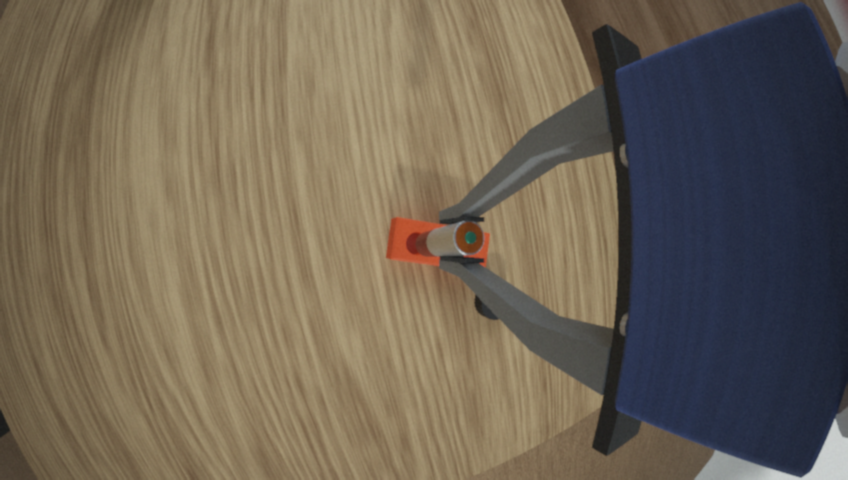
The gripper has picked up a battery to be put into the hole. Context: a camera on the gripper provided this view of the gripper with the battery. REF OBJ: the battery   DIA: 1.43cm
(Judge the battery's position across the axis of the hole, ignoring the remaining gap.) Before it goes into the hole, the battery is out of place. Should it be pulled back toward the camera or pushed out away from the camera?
Pushed out
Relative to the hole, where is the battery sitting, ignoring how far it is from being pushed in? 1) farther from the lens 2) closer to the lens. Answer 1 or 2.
2
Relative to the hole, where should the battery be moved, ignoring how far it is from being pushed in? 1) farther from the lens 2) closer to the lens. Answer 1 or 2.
1
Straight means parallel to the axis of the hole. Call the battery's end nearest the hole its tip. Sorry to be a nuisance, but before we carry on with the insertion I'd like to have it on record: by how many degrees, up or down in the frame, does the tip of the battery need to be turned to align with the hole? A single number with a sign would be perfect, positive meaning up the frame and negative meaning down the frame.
+4°
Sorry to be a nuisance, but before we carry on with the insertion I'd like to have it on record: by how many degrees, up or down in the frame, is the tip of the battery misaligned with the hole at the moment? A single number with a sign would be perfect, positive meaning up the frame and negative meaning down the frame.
-4°
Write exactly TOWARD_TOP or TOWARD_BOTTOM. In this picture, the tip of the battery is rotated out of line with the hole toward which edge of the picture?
TOWARD_BOTTOM
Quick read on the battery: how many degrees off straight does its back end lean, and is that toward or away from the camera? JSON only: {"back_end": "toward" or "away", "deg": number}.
{"back_end": "away", "deg": 2}
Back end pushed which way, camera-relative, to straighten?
Toward the camera.
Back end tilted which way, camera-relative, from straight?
Away from the camera.
